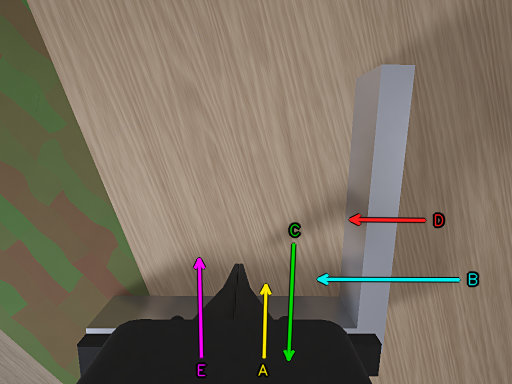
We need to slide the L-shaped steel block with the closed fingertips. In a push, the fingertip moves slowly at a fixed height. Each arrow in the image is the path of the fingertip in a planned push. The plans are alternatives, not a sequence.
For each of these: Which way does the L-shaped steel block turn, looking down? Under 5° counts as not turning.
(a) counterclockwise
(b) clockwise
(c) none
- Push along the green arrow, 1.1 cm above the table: c
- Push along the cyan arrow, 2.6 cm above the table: c
